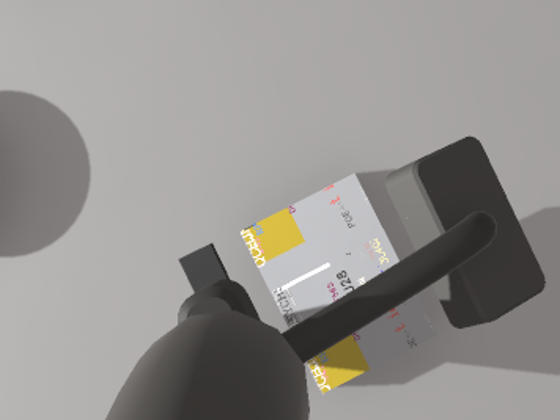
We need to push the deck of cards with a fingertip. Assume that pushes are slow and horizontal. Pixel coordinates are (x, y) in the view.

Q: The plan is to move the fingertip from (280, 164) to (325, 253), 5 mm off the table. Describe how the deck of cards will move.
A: It slides along with almost no turn.
